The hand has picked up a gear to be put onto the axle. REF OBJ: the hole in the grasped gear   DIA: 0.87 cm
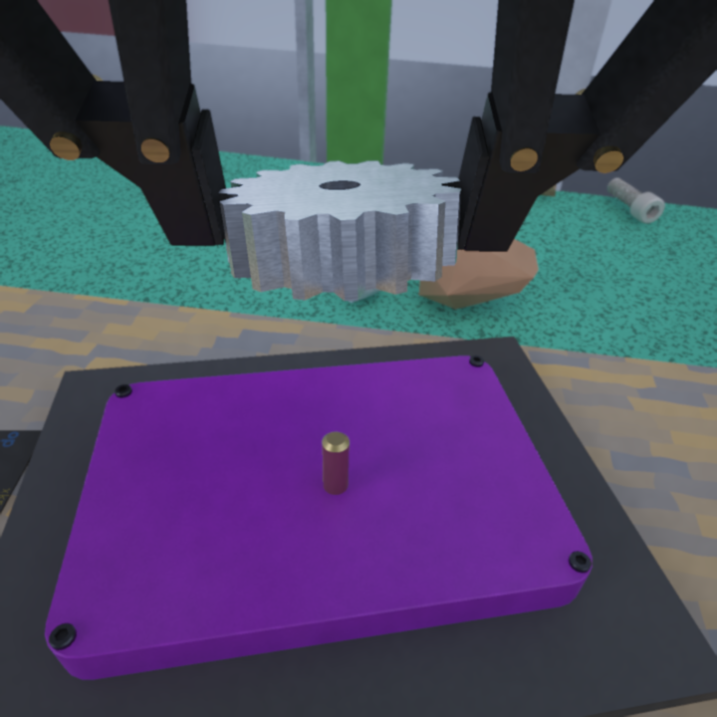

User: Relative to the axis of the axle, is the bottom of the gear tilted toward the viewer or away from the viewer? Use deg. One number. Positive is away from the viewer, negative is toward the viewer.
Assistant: -9
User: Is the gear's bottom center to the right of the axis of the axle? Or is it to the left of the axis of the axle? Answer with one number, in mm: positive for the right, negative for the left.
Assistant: 1
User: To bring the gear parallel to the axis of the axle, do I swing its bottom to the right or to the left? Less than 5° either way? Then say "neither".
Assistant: neither
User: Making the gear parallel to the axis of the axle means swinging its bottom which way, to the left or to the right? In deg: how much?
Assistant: Left, 3°
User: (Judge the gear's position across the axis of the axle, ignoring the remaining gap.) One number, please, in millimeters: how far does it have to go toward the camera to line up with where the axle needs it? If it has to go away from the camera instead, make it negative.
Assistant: -1 mm
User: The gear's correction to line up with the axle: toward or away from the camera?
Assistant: Away
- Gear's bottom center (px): (342, 253)
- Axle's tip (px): (335, 438)
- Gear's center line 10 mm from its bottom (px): (340, 208)
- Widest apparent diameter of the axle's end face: 18 px
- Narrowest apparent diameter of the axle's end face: 14 px
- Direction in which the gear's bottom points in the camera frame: [0.03, 0.86, 0.51]
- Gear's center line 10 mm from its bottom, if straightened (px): (343, 211)
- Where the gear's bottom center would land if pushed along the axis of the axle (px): (340, 442)
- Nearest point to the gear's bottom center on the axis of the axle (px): (336, 250)
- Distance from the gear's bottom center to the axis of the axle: 2 mm
